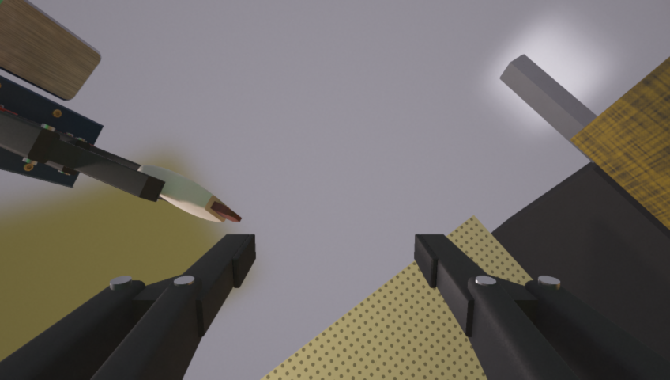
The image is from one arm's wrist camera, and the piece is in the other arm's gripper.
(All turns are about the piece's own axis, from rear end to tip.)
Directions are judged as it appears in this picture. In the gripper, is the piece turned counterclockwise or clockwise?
Clockwise
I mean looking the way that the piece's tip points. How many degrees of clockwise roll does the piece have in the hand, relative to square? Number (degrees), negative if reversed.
-10.5
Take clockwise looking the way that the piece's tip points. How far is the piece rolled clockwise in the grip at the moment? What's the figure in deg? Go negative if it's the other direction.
-10.5
